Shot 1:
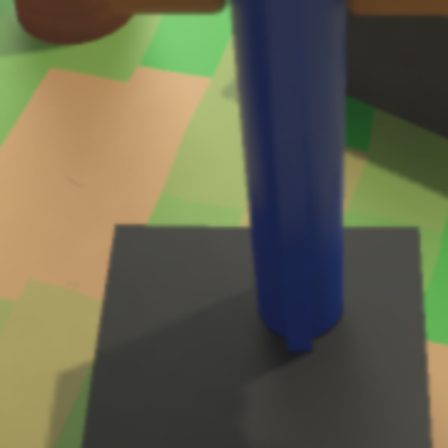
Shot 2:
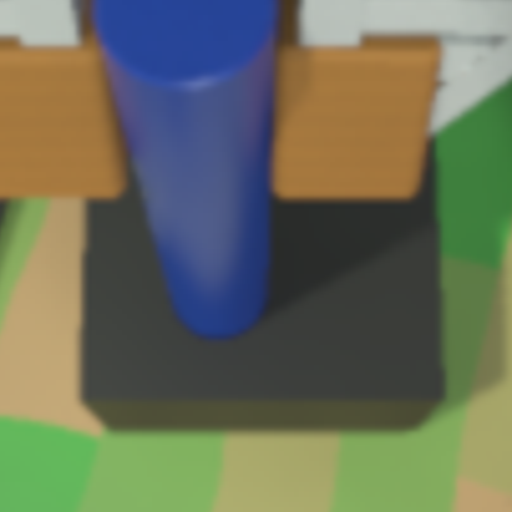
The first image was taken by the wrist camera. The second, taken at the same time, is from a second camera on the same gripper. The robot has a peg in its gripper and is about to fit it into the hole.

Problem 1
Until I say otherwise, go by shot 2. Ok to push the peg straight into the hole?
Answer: Yes. It's lined up and straight, so push it straight in.
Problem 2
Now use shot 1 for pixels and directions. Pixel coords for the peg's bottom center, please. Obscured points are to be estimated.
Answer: (300, 304)
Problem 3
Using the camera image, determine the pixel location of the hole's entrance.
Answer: (300, 304)
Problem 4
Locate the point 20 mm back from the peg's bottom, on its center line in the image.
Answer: (295, 194)
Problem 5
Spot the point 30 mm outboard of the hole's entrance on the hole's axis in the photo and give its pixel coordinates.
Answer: (294, 128)
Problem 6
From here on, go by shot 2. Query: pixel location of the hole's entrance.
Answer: (218, 292)
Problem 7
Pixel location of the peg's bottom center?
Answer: (218, 291)
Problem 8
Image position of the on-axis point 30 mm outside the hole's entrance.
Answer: (207, 208)
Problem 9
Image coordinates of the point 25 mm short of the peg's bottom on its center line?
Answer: (210, 224)
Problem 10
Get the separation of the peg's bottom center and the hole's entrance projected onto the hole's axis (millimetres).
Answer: 0.2
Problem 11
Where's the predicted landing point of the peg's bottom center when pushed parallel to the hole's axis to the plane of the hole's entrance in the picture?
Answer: (219, 291)
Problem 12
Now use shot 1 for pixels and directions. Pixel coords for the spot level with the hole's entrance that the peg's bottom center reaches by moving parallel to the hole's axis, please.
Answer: (300, 305)
